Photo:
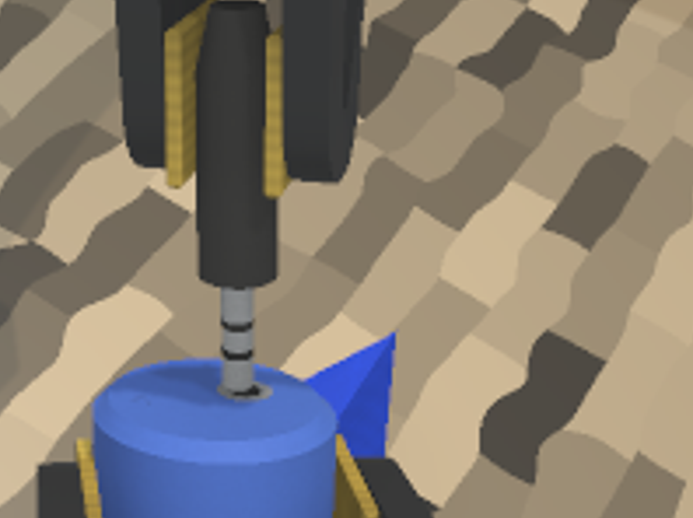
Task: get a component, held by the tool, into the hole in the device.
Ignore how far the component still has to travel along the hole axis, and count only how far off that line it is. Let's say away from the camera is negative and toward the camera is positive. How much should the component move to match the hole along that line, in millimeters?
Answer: -2 mm

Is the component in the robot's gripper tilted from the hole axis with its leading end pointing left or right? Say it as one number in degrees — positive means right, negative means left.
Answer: 1

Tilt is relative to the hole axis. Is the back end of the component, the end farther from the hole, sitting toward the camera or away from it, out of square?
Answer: Toward the camera

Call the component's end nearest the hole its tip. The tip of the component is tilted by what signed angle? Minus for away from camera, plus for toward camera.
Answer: -6°

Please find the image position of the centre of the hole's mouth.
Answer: (244, 390)

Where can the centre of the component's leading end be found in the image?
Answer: (237, 387)

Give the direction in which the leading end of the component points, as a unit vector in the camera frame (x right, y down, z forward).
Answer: [0.06, 0.94, 0.33]

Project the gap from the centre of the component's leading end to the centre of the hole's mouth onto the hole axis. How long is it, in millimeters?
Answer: 1 mm

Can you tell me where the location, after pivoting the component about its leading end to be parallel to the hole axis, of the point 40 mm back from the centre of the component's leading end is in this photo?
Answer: (246, 34)

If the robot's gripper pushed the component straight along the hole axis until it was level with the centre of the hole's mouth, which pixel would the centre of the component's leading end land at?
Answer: (237, 398)

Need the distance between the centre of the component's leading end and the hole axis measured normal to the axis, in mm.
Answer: 3 mm
